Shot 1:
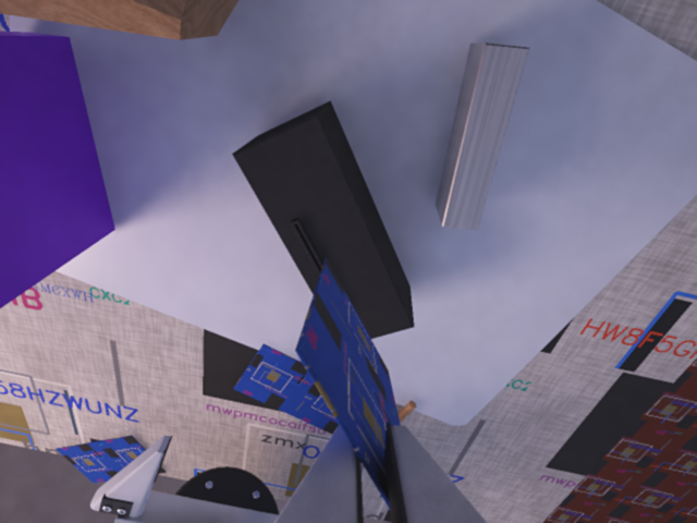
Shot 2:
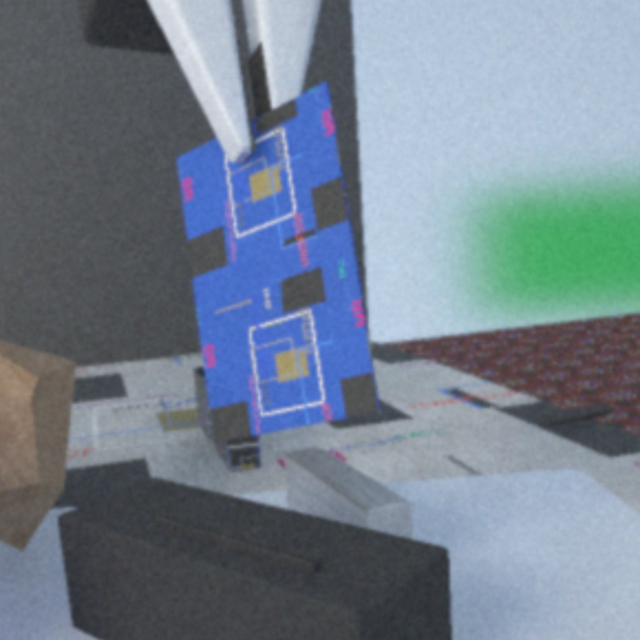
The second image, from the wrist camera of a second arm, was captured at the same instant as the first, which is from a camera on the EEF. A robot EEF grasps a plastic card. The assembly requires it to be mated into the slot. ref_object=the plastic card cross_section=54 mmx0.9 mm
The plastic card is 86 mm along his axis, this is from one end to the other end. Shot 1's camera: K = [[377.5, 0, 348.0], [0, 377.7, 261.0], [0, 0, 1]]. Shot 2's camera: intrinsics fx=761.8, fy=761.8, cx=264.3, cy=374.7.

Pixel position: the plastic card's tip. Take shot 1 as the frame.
(357, 316)
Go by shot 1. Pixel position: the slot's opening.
(322, 273)
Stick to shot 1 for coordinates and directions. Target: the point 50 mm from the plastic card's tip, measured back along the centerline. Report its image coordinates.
(361, 376)
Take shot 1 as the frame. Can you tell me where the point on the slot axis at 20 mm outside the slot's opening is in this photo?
(315, 298)
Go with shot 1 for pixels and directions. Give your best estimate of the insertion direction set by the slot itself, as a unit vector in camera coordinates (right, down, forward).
[0.09, -0.50, 0.86]
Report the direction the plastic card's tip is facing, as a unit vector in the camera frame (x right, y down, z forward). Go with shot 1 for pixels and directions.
[0.00, -0.19, 0.98]
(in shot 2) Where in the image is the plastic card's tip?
(290, 428)
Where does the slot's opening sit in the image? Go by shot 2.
(231, 535)
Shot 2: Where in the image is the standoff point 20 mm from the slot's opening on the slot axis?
(224, 463)
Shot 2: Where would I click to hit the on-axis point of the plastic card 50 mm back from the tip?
(264, 246)
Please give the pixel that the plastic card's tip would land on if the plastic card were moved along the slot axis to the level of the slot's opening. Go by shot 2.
(298, 523)
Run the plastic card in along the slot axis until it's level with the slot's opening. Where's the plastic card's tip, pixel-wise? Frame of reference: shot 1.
(361, 281)
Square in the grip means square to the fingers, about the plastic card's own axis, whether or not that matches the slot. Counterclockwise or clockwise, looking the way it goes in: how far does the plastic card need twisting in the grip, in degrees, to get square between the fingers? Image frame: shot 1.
clockwise, 29.9 degrees
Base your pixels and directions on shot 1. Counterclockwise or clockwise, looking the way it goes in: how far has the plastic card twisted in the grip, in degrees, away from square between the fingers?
counterclockwise, 29.9 degrees
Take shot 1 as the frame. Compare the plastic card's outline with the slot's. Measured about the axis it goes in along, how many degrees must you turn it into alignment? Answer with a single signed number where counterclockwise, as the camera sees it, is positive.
-4.8 degrees
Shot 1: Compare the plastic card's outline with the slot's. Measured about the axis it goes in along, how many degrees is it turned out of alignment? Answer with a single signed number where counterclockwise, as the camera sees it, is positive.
+4.8 degrees
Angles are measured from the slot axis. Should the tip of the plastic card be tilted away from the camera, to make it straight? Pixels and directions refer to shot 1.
No
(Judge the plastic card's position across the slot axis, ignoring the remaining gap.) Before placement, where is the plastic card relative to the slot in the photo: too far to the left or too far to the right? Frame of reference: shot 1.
It's too far to the right.
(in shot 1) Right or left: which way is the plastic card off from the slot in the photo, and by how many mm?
Right, 18.5 mm
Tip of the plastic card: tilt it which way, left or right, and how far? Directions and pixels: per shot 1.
1.5° to the right
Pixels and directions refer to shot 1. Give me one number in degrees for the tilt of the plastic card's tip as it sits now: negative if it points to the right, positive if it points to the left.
+1.5°
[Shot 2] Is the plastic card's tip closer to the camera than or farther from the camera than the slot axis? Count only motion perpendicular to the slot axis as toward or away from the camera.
farther
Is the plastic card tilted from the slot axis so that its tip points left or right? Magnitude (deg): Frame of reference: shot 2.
right, 3.0°
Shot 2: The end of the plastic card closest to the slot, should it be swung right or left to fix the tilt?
It should be swung left.
